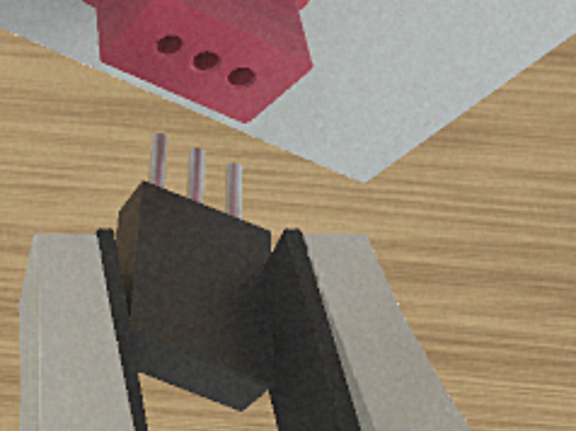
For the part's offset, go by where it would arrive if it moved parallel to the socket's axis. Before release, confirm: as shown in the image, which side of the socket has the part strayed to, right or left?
Left

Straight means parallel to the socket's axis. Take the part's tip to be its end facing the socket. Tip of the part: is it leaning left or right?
Right.

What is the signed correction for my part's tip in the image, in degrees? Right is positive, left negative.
-7°

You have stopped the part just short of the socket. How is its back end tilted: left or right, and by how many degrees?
Left, 7°

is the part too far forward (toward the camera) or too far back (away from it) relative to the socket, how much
too far back, 14.4 mm

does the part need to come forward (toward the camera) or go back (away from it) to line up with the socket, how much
forward, 14.4 mm

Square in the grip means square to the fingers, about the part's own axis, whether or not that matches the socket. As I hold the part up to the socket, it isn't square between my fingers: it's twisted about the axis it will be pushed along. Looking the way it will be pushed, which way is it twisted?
Clockwise

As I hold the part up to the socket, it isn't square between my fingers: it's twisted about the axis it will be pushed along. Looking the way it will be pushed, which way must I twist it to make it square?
Counterclockwise

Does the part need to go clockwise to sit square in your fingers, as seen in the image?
No

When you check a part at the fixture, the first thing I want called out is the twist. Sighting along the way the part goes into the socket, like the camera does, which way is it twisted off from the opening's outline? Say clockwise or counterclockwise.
counterclockwise

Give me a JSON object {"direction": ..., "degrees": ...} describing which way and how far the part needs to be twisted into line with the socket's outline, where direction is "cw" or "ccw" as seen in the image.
{"direction": "cw", "degrees": 9}

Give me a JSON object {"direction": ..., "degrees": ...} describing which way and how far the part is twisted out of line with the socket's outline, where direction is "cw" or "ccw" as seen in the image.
{"direction": "ccw", "degrees": 9}

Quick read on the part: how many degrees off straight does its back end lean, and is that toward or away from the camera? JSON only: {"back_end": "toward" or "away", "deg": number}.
{"back_end": "toward", "deg": 7}

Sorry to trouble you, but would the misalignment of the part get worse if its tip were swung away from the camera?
Yes

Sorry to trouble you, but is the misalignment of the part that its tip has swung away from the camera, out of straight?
Yes
